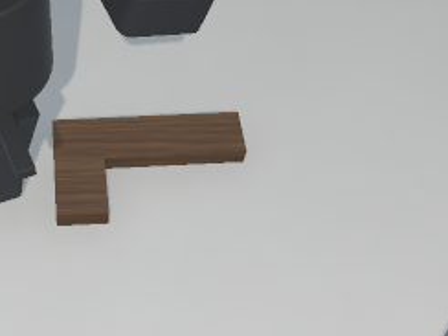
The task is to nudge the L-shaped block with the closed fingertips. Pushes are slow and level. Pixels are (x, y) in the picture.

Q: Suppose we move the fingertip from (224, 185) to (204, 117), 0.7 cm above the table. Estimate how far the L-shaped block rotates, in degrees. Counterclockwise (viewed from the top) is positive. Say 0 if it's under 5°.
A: 26
